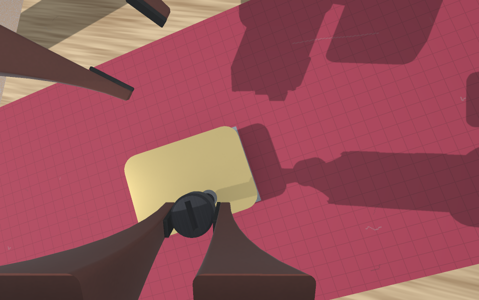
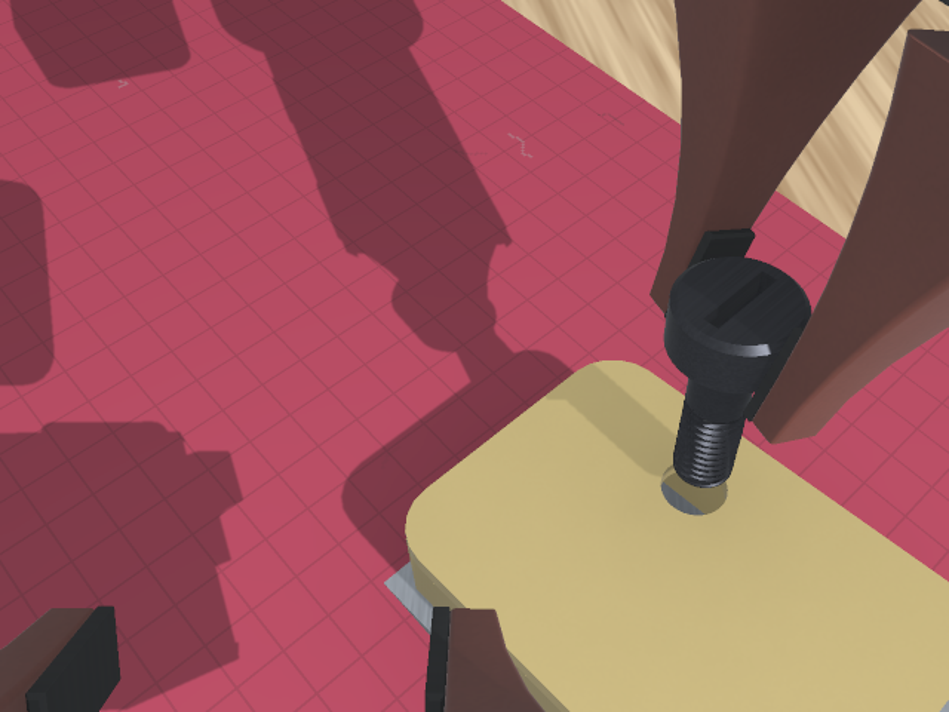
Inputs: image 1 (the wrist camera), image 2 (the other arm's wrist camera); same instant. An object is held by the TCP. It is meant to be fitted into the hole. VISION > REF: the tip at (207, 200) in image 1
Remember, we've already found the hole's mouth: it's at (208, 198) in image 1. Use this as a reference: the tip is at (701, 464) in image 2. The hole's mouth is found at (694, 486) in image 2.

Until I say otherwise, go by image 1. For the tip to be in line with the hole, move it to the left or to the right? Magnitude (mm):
0.0 mm

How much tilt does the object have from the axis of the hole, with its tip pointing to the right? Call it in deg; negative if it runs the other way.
0

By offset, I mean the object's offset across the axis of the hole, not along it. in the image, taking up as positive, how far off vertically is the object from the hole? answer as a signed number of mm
-0.6 mm
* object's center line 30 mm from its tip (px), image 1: (196, 211)
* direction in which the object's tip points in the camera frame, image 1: [0.00, 0.10, 1.00]
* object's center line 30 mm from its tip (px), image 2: (729, 345)
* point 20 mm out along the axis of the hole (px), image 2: (710, 416)
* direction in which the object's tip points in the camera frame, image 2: [0.05, 0.66, 0.75]
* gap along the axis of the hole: 6.3 mm
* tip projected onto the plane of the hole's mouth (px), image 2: (697, 485)
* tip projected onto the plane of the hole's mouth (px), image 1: (208, 199)

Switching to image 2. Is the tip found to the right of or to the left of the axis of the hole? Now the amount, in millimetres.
right, 0.4 mm

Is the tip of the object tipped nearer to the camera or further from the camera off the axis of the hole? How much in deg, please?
0°

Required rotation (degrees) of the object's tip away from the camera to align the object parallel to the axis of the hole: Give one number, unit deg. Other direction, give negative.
0

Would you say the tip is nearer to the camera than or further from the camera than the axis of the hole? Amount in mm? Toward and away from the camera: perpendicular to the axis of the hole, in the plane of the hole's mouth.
further, 0.4 mm
